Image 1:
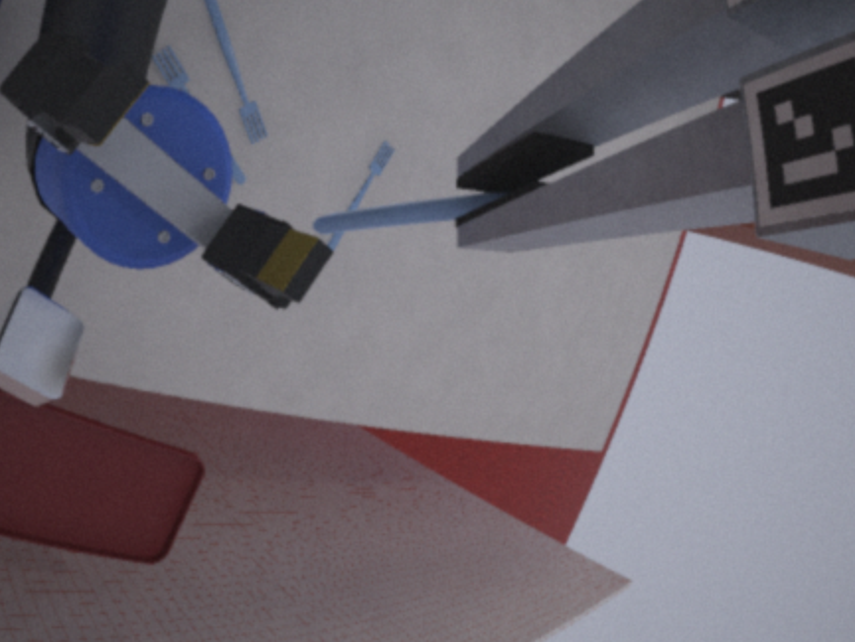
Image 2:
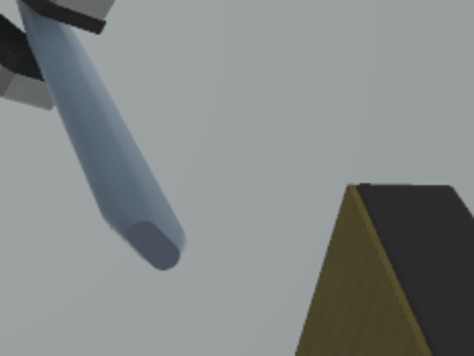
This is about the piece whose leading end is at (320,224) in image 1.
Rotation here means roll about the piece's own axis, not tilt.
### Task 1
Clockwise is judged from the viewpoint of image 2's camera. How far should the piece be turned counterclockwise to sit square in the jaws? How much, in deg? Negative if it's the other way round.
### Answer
19.6
